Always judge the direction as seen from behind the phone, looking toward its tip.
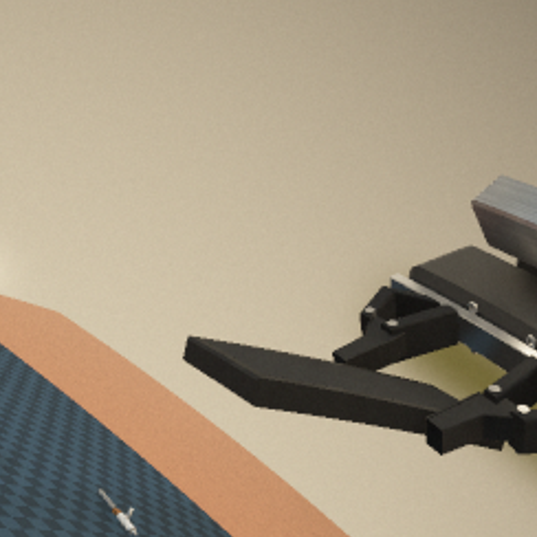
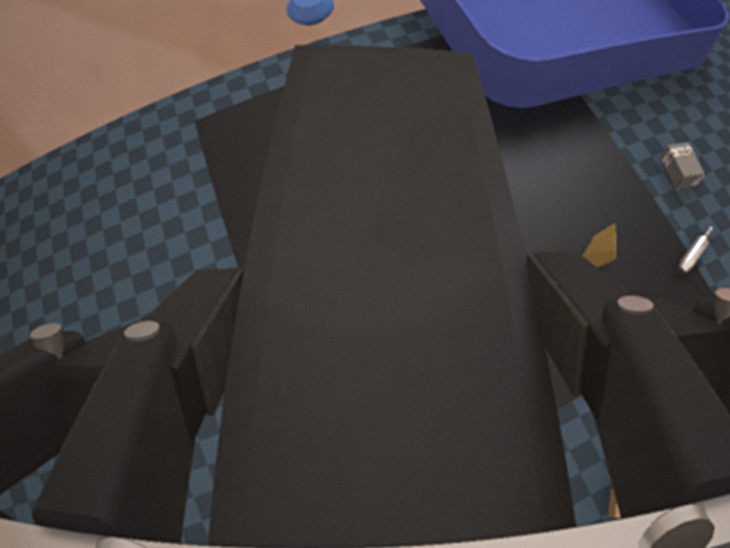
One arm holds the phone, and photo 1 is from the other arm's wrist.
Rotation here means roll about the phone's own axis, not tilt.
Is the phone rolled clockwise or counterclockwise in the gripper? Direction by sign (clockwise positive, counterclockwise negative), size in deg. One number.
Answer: 5
